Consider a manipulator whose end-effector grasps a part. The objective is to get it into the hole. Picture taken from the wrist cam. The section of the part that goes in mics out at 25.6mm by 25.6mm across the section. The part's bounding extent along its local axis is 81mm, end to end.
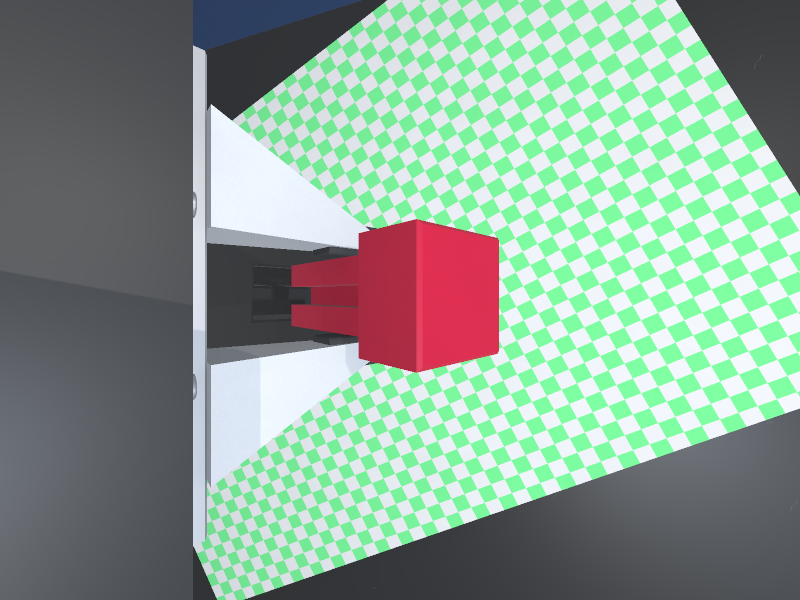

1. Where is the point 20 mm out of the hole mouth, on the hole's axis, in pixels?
(298, 296)
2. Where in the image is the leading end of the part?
(317, 295)
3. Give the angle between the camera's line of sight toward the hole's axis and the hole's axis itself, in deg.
22 deg
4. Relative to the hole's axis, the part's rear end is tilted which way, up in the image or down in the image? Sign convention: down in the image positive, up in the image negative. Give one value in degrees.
-4
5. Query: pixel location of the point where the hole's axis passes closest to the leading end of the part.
(305, 297)
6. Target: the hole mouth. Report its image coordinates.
(281, 293)
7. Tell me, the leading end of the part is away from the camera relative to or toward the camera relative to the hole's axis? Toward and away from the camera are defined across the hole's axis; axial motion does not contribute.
away
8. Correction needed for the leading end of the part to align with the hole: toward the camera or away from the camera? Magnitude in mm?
toward, 5.9 mm
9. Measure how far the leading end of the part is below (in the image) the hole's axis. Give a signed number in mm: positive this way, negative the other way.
-1.4
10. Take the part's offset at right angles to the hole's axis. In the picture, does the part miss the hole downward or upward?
It misses upward in the picture.
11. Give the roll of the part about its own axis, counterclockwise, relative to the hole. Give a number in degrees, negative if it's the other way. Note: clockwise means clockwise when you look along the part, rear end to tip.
0
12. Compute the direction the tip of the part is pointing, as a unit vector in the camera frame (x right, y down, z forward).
[-0.68, 0.00, 0.73]
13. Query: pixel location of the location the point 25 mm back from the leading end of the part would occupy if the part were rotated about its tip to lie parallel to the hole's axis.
(348, 300)
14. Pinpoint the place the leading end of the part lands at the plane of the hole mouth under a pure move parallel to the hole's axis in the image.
(293, 292)
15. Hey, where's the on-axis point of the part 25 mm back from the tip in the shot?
(348, 295)
